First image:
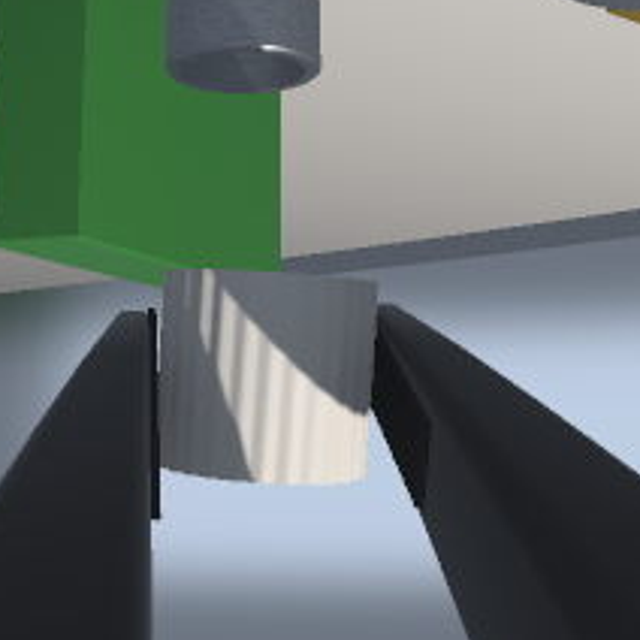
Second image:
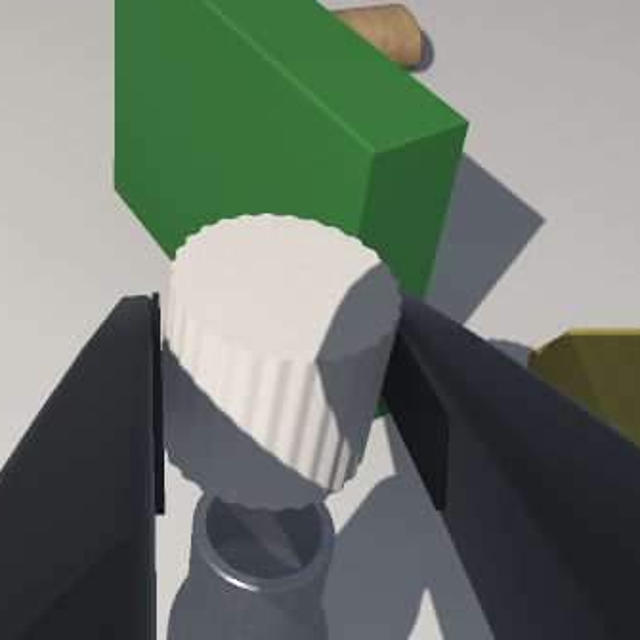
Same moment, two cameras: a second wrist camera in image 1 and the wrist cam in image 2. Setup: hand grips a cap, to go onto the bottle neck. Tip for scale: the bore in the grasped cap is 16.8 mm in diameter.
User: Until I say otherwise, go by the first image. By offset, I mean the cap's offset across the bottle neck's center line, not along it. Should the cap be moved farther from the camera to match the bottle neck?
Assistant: Yes

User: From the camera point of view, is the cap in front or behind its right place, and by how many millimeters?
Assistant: In front, 2.7 mm

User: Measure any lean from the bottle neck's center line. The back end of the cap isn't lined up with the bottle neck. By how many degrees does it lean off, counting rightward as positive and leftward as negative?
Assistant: -3°

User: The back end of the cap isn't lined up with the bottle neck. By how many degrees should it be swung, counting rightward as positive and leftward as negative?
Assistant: +3°

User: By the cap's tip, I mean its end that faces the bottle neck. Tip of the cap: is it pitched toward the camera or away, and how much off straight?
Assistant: Toward, 5°

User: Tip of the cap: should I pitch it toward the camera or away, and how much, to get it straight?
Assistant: Away, 5°

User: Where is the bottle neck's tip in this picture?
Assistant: (243, 72)

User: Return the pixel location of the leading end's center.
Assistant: (271, 277)

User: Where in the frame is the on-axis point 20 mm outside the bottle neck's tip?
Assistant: (242, 265)

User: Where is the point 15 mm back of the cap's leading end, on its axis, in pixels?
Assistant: (260, 431)

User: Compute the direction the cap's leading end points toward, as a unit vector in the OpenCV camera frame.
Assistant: [0.07, -0.99, 0.11]

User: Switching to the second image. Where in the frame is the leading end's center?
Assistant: (259, 426)

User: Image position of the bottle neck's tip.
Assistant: (263, 525)

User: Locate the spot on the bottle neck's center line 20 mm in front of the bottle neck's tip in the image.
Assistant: (281, 413)

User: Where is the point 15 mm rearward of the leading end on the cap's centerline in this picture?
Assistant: (279, 312)

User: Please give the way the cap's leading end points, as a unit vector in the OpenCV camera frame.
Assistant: [-0.06, 0.82, 0.57]

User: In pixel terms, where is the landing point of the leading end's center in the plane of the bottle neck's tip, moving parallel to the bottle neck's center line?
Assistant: (242, 549)

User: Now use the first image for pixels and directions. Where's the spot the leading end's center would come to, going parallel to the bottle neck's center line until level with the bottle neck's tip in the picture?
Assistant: (271, 64)

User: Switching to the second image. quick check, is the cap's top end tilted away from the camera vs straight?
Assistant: yes

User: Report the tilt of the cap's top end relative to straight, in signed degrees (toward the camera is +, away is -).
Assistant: -5°

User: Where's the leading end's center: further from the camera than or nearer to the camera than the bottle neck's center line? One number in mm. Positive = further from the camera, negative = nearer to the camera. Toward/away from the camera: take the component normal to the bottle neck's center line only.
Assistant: -3.4

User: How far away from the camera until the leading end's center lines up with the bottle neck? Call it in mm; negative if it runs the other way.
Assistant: 3.4
